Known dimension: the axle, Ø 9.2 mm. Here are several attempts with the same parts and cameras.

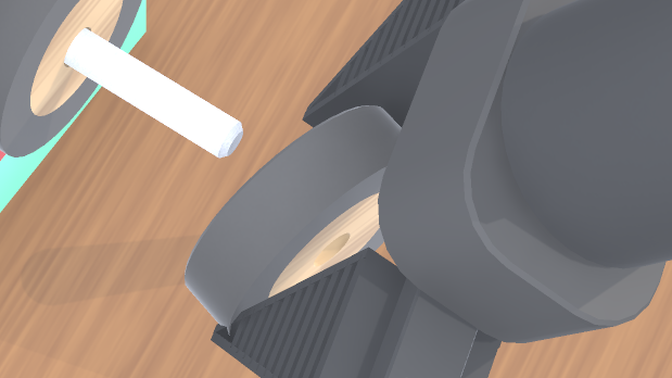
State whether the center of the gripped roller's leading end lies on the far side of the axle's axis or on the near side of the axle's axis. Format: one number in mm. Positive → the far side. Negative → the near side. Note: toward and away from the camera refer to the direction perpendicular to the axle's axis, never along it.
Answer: 1.7
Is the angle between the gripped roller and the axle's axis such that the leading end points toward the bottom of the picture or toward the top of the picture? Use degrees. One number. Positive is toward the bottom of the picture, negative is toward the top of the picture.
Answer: -15
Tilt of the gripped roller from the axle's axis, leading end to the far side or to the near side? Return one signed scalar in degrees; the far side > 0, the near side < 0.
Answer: 6
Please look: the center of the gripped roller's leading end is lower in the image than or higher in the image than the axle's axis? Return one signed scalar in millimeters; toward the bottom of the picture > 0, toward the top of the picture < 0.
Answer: 4.6
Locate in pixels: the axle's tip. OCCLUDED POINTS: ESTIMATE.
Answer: [235, 143]

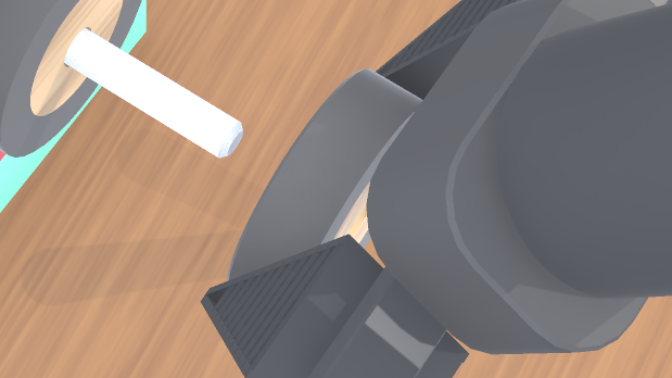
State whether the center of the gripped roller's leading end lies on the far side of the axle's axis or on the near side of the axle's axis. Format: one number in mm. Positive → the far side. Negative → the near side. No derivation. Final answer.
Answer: 0.0
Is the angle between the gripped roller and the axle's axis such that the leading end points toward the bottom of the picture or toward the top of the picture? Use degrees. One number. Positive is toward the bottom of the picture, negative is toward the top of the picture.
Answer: 0
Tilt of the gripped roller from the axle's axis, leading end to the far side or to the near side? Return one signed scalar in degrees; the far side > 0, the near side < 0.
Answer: 0
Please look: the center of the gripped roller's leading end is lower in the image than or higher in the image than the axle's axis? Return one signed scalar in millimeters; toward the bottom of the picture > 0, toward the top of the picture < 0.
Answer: 0.0
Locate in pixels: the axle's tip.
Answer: [235, 143]

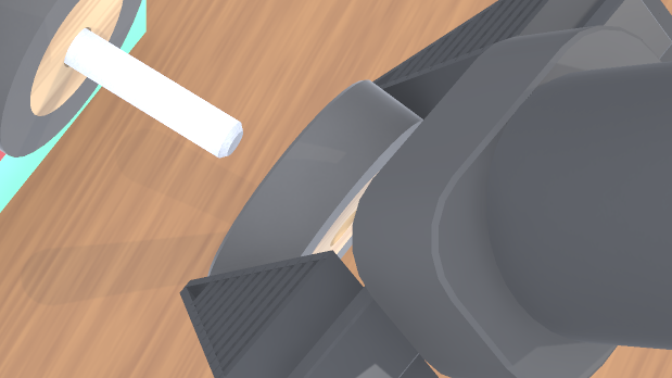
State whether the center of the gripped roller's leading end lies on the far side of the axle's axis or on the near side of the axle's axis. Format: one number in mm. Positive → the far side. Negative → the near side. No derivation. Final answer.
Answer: 3.5
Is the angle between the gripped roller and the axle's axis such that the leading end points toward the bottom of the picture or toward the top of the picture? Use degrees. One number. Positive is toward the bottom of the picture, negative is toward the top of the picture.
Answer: -6
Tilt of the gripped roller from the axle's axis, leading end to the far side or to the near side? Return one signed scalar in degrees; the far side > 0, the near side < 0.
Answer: -1
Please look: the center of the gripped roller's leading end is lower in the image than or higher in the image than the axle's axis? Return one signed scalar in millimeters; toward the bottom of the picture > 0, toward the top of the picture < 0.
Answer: 1.6
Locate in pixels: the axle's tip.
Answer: [235, 143]

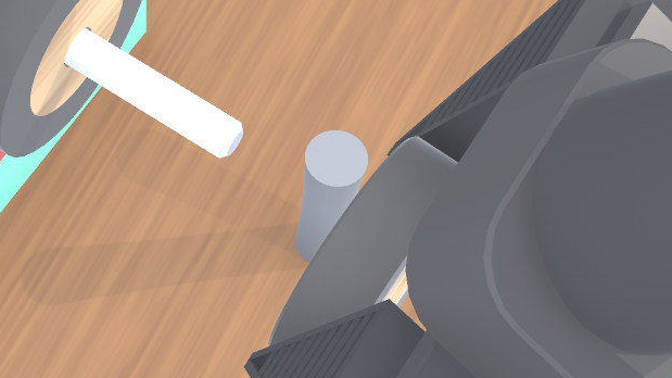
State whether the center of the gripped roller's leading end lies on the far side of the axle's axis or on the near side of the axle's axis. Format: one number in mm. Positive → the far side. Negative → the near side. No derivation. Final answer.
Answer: 6.9
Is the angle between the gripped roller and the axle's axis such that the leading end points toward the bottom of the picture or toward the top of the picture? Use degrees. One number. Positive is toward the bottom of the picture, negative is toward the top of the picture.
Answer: -2
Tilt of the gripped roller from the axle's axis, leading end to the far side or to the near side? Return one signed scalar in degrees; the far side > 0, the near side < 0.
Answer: -2
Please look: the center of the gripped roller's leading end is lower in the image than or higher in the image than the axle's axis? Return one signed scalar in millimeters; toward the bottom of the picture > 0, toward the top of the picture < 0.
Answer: 6.7
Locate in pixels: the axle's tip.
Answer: [235, 143]

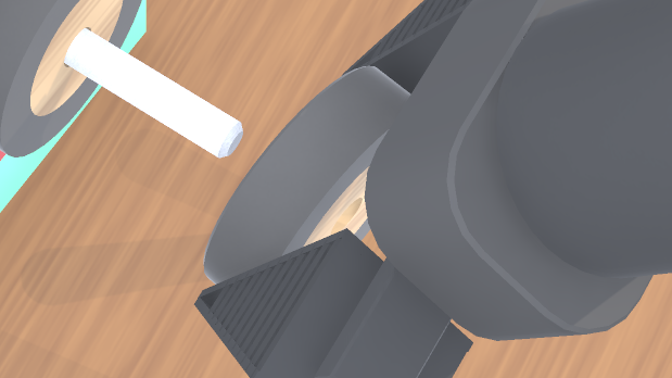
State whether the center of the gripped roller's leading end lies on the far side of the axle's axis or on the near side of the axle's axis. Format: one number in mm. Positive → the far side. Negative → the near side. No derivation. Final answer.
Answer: -4.5
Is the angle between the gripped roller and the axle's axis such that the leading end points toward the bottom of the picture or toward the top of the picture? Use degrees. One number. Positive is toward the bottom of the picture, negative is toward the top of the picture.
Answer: -7
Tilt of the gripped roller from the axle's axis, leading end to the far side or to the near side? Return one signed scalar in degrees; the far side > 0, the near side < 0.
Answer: 3
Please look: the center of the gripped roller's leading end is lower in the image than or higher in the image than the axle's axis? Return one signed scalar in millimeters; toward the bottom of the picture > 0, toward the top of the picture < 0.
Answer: -1.0
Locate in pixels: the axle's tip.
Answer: [235, 143]

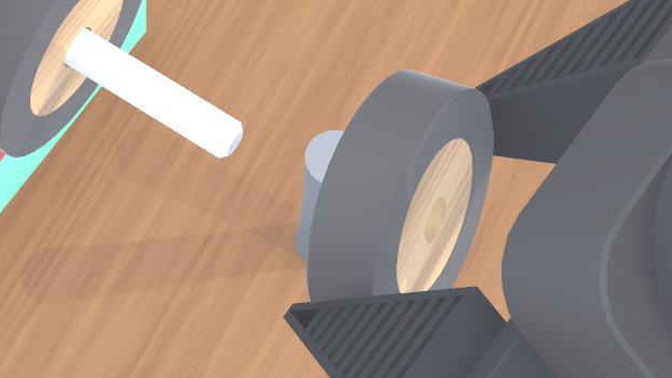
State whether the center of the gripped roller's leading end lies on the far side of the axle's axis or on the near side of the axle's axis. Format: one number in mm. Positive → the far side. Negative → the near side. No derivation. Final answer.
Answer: 0.8
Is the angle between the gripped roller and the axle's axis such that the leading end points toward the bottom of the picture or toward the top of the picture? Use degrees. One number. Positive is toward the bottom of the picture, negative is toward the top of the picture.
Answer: 12
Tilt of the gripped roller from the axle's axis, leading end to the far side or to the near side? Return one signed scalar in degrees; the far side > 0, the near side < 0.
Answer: 13
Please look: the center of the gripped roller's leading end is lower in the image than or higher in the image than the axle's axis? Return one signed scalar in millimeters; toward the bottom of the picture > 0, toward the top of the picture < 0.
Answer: -5.1
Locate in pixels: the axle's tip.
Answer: [235, 143]

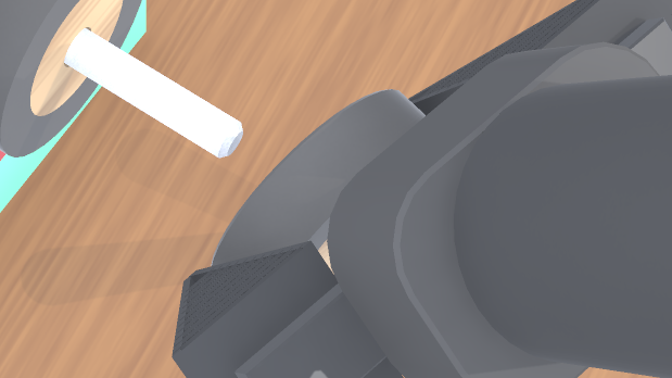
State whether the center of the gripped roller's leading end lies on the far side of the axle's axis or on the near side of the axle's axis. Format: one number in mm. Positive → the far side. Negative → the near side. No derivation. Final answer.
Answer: 0.6
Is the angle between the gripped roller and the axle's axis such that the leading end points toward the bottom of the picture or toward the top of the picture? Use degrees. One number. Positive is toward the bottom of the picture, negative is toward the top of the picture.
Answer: -13
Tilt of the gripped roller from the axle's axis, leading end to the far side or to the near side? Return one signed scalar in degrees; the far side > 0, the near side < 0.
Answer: 5
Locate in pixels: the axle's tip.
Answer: [235, 143]
